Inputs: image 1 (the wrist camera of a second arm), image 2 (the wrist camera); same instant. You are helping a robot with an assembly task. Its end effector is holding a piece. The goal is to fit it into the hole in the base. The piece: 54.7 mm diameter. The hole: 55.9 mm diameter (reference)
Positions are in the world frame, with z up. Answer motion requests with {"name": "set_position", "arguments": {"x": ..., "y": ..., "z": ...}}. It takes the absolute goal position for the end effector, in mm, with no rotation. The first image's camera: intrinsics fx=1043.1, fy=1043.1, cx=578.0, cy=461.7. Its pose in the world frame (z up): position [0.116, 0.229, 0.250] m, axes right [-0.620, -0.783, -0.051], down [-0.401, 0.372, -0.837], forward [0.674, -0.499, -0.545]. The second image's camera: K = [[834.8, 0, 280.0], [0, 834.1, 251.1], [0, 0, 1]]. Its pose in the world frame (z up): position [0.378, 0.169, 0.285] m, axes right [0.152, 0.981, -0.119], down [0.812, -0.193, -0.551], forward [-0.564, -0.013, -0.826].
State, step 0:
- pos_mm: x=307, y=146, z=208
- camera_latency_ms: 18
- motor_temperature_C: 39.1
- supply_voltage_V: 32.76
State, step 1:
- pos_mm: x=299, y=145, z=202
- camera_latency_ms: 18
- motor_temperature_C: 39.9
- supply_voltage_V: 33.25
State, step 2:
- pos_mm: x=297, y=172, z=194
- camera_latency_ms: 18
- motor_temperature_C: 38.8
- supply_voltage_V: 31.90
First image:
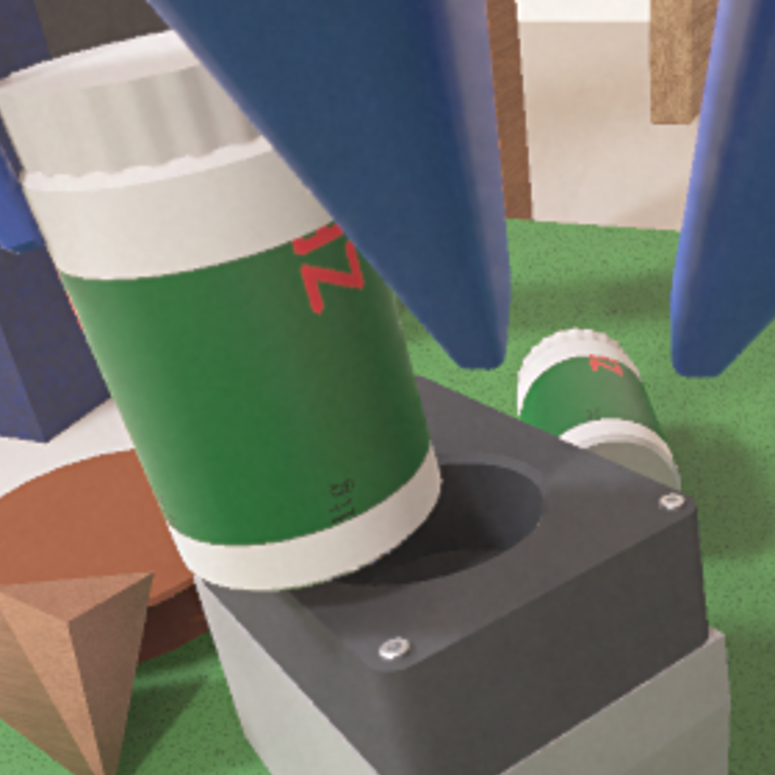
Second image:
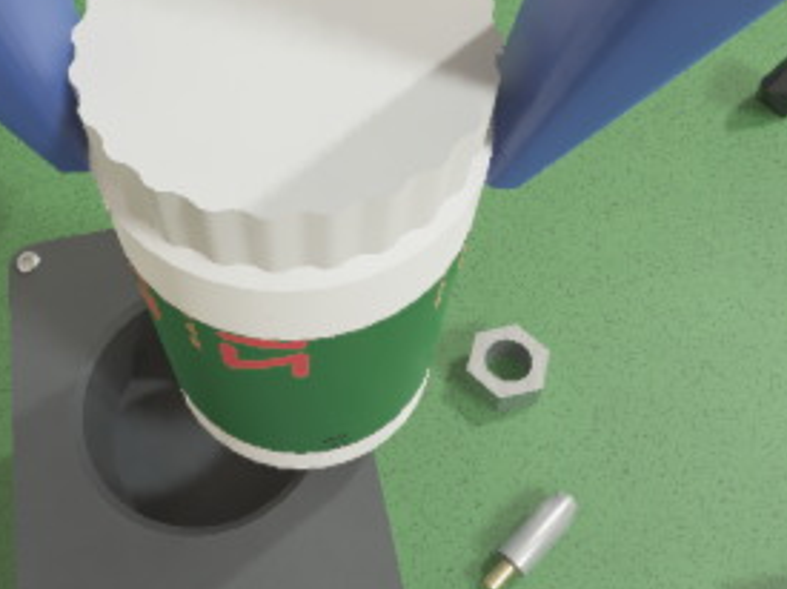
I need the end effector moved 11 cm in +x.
{"name": "set_position", "arguments": {"x": 407, "y": 172, "z": 194}}

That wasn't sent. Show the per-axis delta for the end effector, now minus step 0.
x=-10, y=26, z=-14

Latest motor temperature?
38.8 C

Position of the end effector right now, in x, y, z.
x=297, y=172, z=194
